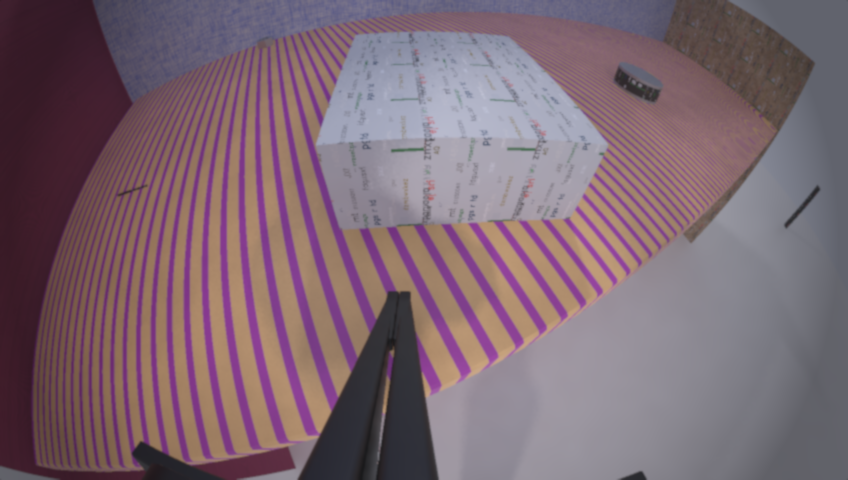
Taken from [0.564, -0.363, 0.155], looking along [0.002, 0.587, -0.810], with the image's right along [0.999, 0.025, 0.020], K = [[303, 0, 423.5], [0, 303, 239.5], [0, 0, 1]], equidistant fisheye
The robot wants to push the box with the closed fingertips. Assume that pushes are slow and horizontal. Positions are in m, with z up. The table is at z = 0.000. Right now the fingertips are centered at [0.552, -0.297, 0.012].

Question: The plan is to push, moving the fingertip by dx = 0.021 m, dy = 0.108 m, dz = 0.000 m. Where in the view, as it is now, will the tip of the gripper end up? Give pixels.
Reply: [438, 161]

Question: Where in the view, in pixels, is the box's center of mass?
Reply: [446, 101]

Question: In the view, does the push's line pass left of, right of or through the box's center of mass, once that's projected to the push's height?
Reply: Through it

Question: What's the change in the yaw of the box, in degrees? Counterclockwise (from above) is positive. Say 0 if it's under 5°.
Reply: 0

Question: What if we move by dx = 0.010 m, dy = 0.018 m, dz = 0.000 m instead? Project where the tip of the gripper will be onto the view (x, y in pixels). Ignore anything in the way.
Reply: [419, 267]

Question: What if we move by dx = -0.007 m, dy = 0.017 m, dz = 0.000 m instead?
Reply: [389, 268]

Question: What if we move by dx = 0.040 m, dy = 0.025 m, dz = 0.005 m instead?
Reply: [474, 253]

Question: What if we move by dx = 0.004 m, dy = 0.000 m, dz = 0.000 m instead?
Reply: [406, 297]

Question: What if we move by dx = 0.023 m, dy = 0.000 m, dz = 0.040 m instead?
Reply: [450, 256]
